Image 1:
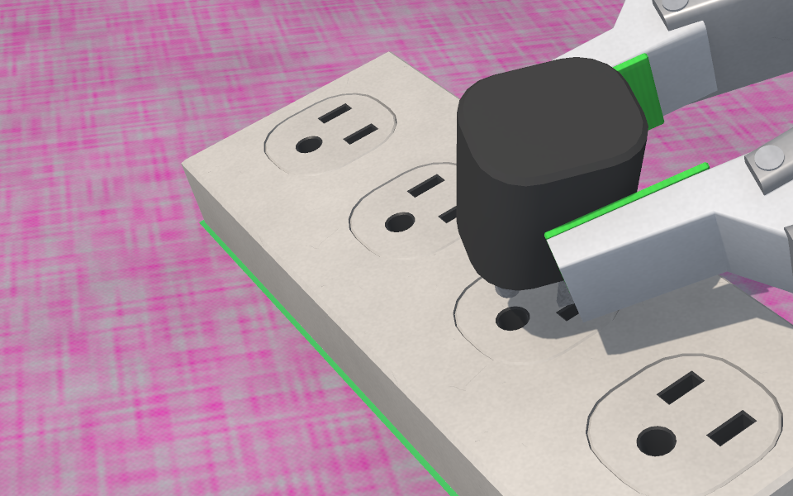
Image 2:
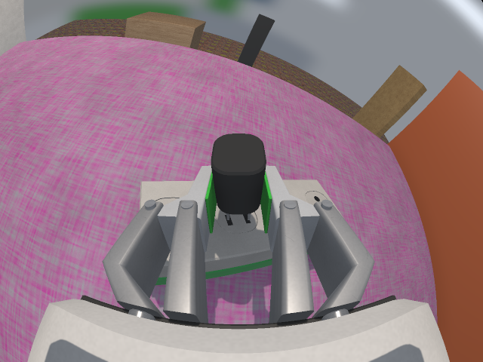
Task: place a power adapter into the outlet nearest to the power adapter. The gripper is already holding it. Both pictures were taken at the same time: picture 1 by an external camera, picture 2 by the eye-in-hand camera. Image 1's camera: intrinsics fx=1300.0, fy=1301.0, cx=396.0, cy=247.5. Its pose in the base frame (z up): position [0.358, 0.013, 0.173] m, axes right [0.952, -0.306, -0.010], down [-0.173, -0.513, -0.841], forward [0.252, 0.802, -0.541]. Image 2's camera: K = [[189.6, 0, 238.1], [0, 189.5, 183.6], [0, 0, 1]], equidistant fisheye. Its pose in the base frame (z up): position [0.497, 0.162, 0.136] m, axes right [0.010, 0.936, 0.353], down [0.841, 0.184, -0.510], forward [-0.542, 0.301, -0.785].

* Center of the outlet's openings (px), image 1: (537, 303)
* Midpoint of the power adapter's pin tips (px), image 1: (536, 281)
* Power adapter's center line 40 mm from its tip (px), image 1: (549, 148)
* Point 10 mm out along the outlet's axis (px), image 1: (529, 265)
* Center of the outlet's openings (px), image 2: (235, 212)
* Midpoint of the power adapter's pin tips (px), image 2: (238, 209)
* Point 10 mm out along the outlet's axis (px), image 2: (240, 203)
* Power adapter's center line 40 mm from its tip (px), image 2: (238, 163)
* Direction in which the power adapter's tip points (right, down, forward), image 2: [0.00, 0.65, 0.76]
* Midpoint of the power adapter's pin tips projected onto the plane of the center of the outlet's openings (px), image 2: (236, 214)
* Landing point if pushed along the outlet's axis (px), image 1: (540, 300)

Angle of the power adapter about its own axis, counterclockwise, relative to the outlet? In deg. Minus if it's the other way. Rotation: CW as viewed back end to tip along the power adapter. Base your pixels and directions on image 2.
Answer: -18

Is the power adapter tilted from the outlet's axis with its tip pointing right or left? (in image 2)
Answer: Right

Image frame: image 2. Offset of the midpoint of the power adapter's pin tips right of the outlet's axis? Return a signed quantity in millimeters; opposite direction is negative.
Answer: 0.8

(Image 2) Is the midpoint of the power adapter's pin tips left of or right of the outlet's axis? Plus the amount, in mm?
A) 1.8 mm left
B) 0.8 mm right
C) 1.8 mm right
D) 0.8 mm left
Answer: B

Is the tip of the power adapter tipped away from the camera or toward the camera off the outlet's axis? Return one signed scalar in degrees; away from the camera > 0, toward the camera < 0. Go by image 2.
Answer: 12

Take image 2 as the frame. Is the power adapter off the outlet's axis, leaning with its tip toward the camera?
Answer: No

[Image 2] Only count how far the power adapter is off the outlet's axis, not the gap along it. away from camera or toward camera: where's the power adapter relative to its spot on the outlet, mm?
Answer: toward camera, 0.6 mm

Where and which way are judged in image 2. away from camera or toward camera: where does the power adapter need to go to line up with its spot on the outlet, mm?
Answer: away from camera, 0.6 mm
